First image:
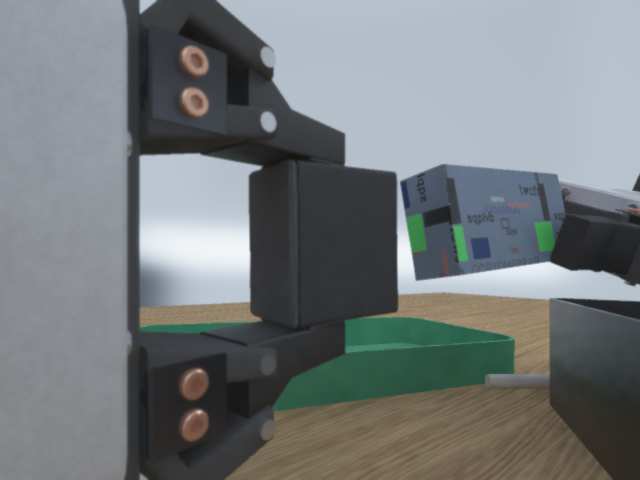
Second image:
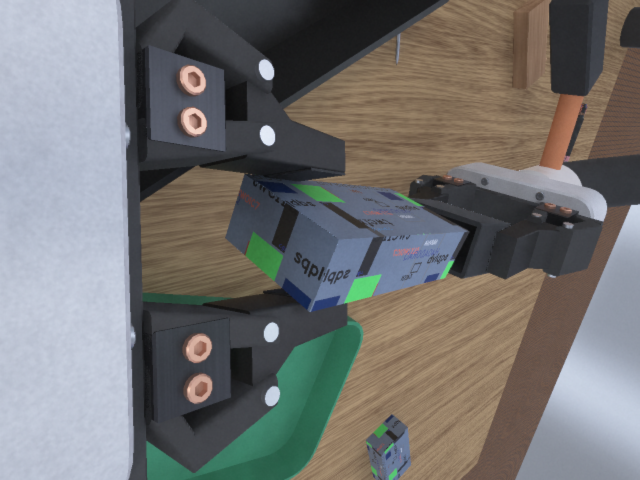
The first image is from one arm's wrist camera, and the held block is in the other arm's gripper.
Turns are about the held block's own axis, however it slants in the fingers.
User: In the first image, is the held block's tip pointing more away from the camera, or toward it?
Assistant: Toward
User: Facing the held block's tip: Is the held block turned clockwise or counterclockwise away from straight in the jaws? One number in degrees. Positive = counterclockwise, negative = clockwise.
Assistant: 29.1
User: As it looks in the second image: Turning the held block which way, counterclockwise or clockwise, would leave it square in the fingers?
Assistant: Counterclockwise
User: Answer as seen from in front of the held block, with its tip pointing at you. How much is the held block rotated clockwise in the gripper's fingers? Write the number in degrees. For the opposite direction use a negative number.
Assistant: -29.1
